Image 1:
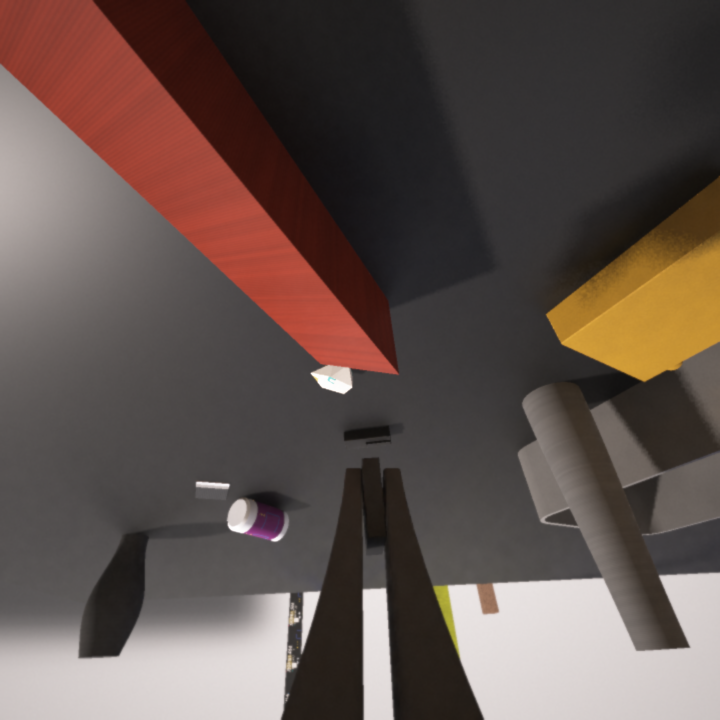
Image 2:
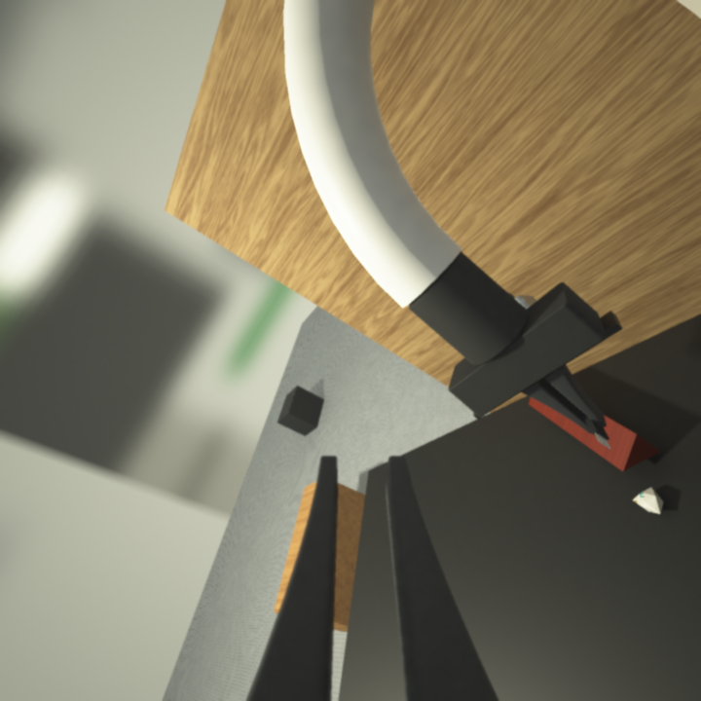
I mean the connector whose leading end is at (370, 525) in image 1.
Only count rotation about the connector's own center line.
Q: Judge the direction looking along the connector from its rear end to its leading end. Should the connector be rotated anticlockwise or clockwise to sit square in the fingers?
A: Clockwise
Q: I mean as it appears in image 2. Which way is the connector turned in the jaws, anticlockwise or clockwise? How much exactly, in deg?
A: 4° clockwise
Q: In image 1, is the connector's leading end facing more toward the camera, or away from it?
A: Away
